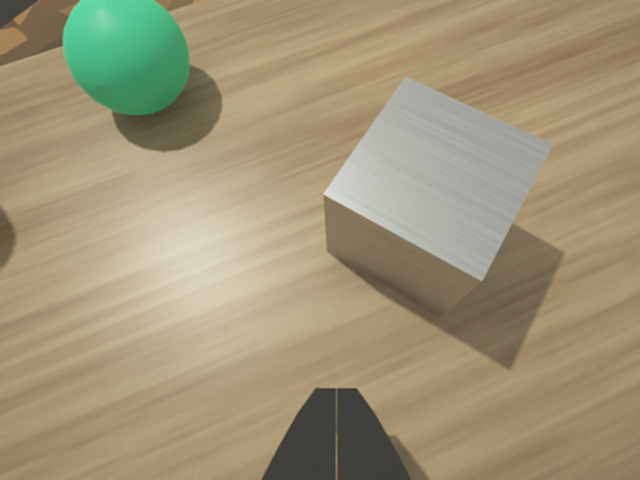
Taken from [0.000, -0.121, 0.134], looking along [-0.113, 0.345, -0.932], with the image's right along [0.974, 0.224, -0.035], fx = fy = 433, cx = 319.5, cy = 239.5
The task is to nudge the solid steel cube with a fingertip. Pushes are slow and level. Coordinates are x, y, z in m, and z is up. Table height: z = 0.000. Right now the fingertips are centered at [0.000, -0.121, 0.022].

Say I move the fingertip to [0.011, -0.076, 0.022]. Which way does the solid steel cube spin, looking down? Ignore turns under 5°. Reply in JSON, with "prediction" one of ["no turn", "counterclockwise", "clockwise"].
{"prediction": "no turn"}

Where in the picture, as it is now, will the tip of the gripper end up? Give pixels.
[407, 248]

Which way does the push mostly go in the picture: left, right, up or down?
up

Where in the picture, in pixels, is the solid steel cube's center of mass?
[423, 205]

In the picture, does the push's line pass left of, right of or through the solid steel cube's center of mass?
Through it

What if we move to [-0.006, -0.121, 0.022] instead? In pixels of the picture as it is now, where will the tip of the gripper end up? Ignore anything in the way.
[308, 404]
